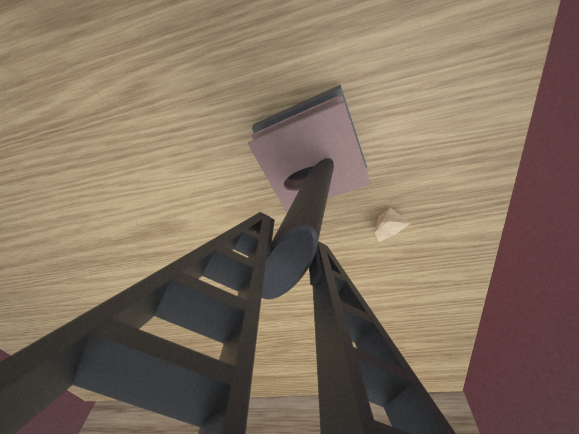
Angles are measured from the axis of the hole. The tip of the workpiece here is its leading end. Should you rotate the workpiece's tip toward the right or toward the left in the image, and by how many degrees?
Toward the left, 6.7°
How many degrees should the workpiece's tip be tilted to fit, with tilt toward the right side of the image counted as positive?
-6.7°
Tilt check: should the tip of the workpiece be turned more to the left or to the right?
left
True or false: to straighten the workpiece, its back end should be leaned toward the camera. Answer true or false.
false
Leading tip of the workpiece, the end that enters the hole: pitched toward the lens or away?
Away
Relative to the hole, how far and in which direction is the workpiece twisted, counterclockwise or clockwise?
It's twisted 37.2° counterclockwise.
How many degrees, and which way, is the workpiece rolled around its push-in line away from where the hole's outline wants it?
37.2° counterclockwise.
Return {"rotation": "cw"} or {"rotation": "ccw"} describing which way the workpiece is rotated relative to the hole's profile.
{"rotation": "ccw"}
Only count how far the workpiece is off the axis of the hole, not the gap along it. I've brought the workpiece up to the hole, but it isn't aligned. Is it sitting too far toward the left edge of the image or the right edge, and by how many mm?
The right edge, 7.4 mm
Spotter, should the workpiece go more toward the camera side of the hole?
No
